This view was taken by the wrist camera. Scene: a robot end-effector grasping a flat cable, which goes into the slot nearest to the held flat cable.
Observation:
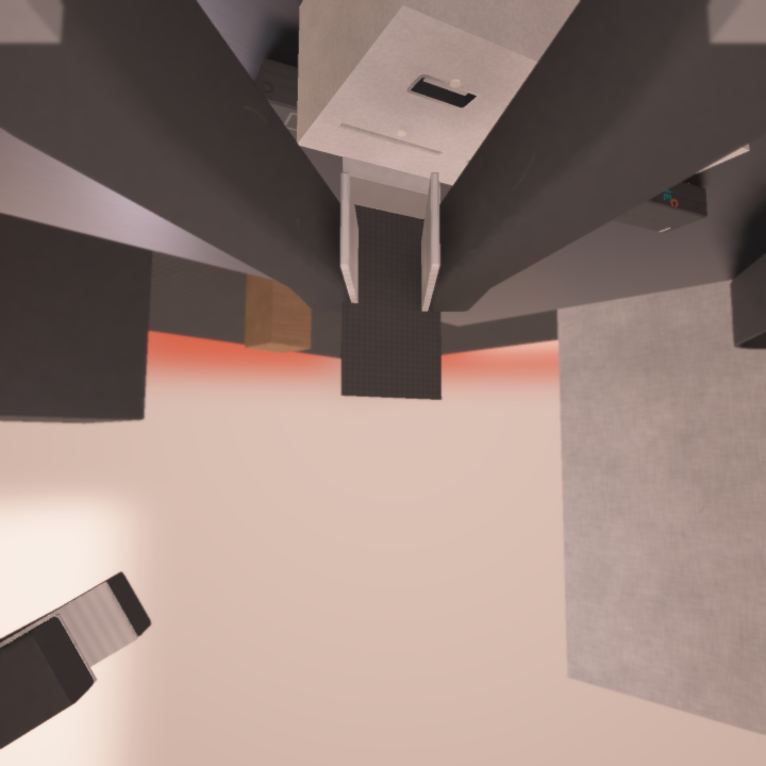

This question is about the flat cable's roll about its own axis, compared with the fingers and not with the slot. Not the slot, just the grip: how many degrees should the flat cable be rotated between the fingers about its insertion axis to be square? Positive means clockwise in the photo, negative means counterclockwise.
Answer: -29°
